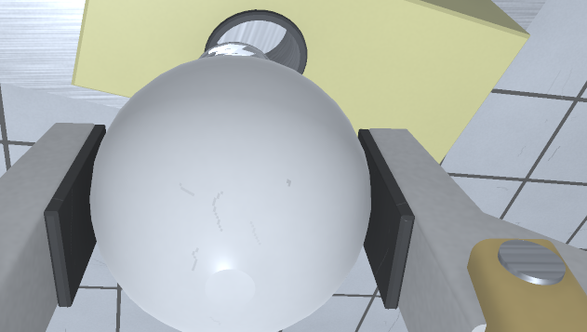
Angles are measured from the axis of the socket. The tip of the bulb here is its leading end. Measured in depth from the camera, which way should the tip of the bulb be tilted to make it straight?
Toward the camera
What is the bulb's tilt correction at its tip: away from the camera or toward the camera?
The tip needs 12° toward the camera.
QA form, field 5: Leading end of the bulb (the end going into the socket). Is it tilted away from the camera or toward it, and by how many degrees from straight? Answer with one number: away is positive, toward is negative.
12°
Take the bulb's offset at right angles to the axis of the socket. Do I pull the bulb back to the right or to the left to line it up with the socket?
right
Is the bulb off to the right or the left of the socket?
It's off to the left.
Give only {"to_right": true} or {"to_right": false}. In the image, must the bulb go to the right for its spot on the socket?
{"to_right": true}
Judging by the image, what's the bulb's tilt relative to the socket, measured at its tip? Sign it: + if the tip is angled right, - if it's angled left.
2°
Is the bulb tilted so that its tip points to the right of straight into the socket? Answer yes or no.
yes
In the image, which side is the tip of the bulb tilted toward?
Right
